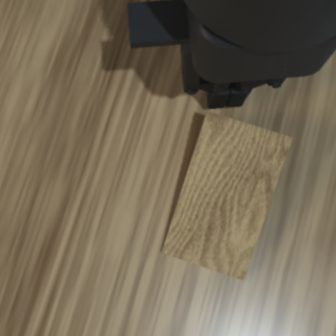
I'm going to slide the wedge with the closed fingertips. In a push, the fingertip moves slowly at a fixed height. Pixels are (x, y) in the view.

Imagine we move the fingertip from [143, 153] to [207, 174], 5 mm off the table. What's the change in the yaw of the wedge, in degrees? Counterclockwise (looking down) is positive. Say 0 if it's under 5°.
0
